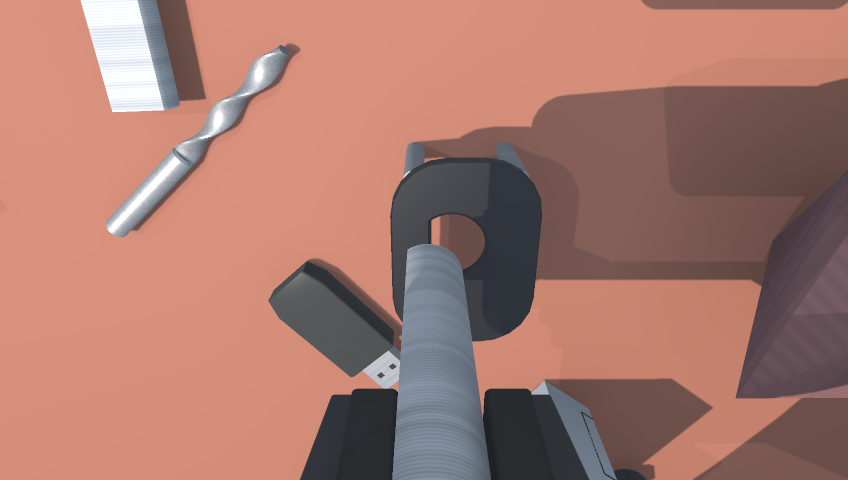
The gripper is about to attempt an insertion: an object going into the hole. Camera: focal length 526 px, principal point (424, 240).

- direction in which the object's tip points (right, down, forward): [0.00, -0.42, 0.91]
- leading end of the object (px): (427, 275)
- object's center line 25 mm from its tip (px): (428, 342)
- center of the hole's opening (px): (451, 247)
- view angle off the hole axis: 25.9°
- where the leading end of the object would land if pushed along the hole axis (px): (427, 254)
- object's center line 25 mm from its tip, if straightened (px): (428, 342)
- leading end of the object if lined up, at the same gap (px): (453, 267)

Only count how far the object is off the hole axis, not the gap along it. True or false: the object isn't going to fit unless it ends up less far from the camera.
True

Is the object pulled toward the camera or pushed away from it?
pushed

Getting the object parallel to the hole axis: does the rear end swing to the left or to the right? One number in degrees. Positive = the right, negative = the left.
0.0
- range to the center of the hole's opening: 12.6 cm
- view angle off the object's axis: 28.9°
